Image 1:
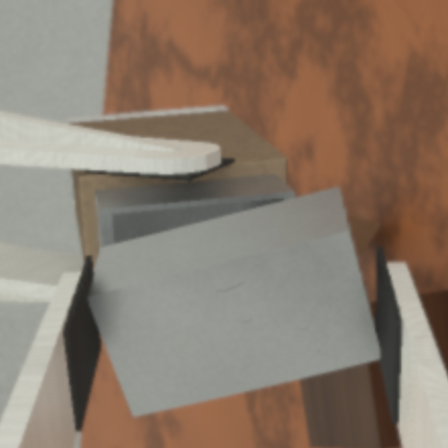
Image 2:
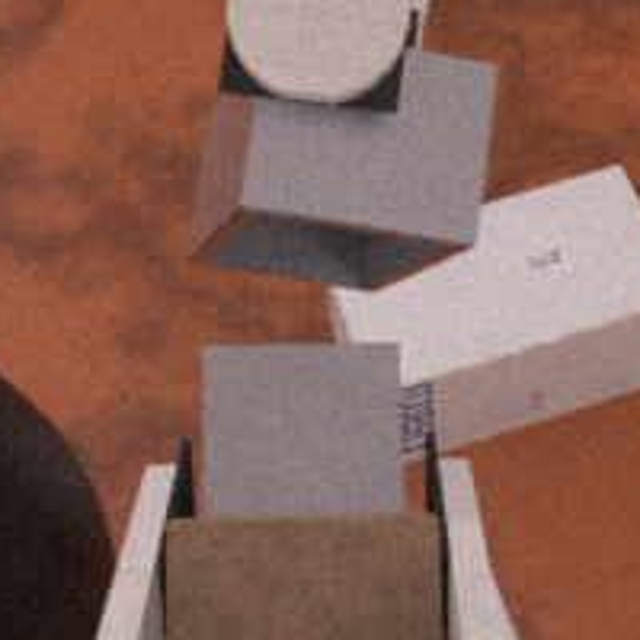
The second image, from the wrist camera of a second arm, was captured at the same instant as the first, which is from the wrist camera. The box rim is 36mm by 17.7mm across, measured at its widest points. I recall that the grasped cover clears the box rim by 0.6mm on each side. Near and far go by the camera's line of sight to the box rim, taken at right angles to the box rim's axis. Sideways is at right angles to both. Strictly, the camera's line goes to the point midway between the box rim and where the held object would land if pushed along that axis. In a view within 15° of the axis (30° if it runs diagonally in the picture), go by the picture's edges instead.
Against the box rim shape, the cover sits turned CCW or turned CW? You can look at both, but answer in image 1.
CCW
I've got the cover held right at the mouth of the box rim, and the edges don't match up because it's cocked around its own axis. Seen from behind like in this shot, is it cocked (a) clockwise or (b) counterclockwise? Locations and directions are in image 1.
b
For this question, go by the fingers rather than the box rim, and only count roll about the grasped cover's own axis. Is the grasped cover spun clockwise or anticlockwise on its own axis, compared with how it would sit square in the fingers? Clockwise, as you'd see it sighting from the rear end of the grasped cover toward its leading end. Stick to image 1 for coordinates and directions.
anticlockwise
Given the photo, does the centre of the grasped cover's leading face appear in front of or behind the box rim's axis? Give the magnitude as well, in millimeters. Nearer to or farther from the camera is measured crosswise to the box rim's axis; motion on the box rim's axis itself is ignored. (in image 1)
2 mm behind
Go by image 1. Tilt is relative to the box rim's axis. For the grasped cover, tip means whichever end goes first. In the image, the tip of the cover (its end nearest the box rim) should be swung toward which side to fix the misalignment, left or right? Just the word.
left
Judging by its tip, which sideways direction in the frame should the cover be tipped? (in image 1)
Left
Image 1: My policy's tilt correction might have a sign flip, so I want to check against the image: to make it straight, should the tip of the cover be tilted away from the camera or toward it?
The tip should be tilted away from the camera.
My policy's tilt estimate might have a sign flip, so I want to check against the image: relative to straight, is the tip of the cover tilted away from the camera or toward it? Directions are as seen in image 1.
The tip is tilted toward the camera.
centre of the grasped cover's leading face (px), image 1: (237, 276)
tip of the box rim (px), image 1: (201, 247)
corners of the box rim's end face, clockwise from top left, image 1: (99, 209), (294, 191), (297, 282), (107, 302)
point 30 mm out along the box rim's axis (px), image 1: (230, 297)
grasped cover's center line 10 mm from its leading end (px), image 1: (236, 304)
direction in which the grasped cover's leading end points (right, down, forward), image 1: [0.00, -0.34, 0.94]
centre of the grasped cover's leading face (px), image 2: (316, 256)
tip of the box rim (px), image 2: (307, 399)
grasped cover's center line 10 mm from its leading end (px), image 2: (329, 164)
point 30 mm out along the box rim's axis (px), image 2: (304, 127)
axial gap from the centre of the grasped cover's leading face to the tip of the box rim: 17 mm
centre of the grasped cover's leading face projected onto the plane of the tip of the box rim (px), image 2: (318, 408)
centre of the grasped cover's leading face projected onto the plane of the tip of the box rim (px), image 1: (220, 250)
